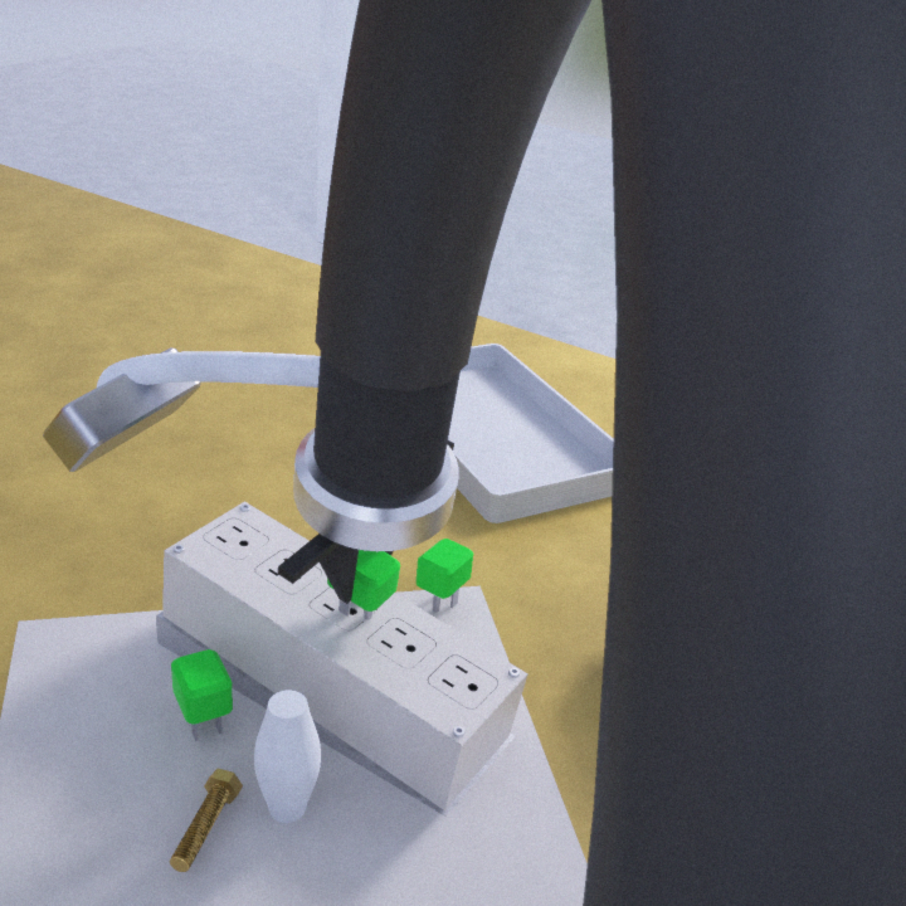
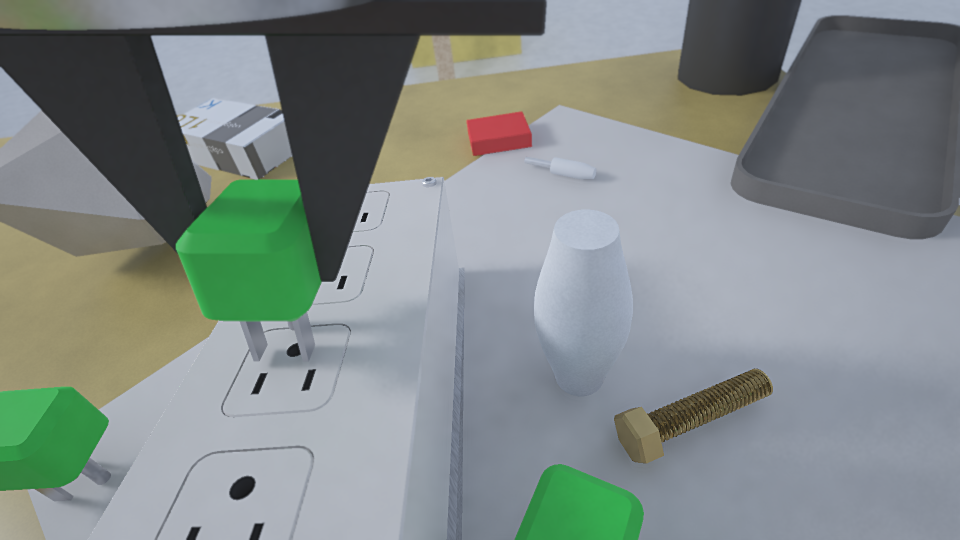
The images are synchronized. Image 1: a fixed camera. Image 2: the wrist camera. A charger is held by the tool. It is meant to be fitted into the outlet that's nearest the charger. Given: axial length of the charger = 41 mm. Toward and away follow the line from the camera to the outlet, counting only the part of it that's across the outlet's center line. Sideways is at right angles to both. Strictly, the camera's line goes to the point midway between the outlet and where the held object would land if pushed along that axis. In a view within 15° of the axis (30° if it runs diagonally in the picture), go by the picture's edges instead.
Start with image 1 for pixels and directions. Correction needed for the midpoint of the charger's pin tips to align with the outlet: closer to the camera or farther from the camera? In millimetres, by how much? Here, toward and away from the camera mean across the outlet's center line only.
2.9 mm farther
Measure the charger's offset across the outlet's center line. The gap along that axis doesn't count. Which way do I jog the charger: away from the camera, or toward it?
away
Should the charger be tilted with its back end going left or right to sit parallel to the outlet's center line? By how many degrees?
1 degree right
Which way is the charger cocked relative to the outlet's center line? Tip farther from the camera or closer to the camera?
farther
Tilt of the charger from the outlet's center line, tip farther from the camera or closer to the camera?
farther
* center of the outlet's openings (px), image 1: [343, 606]
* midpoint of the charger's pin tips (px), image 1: [358, 611]
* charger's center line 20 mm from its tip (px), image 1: [362, 586]
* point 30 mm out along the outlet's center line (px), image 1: [350, 563]
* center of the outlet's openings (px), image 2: [290, 366]
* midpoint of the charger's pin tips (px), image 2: [291, 340]
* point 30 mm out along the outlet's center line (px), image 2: [245, 274]
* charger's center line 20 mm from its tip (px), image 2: [274, 281]
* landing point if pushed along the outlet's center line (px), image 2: [292, 342]
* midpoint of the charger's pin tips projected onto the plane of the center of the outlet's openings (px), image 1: [358, 612]
